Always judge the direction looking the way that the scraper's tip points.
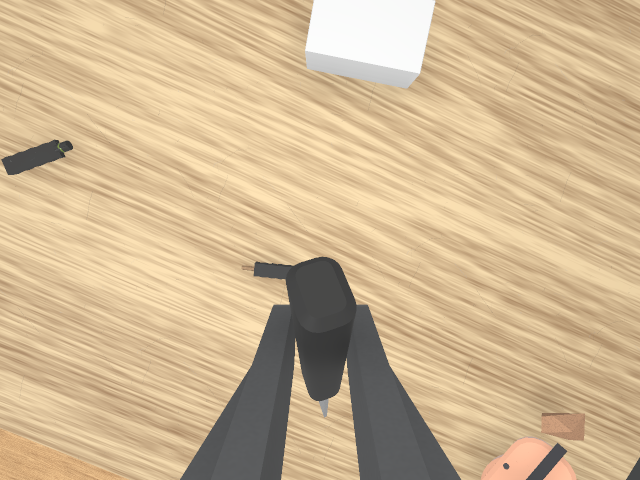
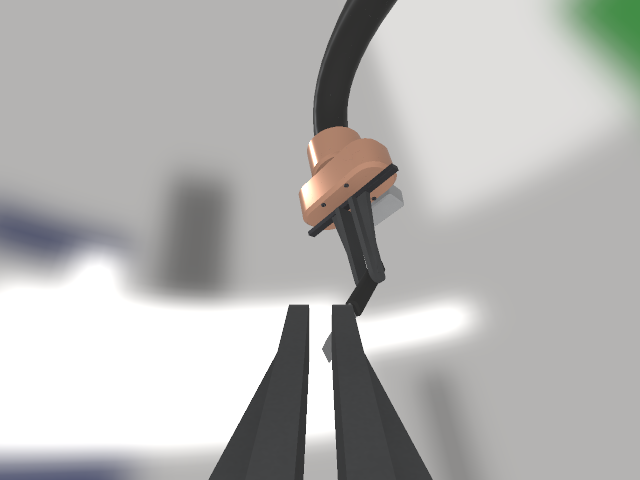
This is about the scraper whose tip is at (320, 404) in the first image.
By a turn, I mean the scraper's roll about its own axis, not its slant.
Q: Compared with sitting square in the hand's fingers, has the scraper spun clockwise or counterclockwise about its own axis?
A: Counterclockwise
